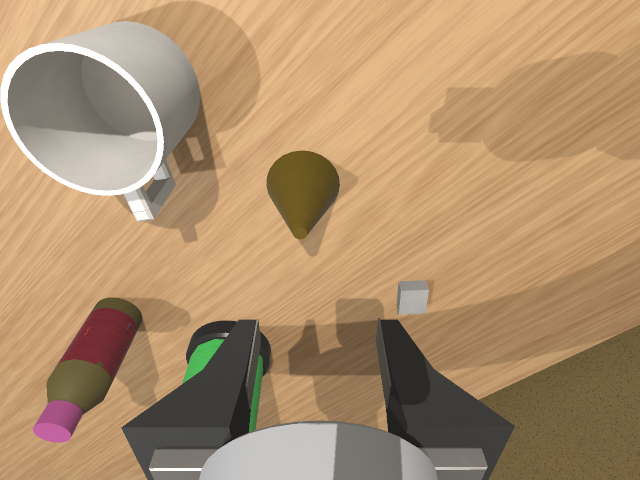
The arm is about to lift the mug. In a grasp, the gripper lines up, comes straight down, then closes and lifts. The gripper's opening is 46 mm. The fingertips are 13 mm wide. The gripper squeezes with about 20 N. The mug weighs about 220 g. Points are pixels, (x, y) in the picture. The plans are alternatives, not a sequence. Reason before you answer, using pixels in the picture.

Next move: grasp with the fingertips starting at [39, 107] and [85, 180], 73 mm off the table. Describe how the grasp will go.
Way in: a finger hits the mug at [84, 187].
Answer: A finger hits the mug on the way in.

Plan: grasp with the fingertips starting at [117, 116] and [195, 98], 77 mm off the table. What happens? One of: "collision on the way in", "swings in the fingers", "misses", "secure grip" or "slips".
Way in: clear.
The fingers overlap it by 8 mm from their tips.
Width at the pads: 3 mm
Once gripped, the pads press on it head-on.
Weight: about 220 g
Center of mass: [125, 110], 41 mm horizontally from the middle of where it's gripped
The pads can hold that.
Answer: secure grip
